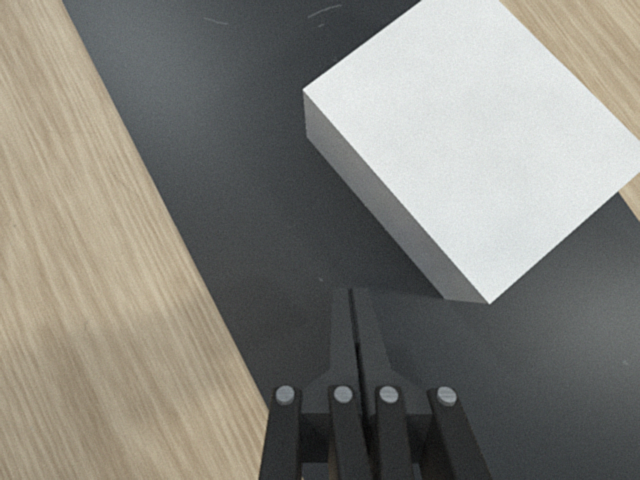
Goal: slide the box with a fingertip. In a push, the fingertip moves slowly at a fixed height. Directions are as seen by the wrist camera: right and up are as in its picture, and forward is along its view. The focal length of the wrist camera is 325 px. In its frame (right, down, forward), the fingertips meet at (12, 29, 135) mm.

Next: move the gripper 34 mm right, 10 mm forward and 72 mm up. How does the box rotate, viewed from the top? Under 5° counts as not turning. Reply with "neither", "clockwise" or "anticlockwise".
clockwise

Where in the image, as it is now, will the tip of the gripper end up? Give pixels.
(422, 145)

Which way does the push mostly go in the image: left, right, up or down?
up

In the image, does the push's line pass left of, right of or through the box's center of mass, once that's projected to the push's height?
Left of it
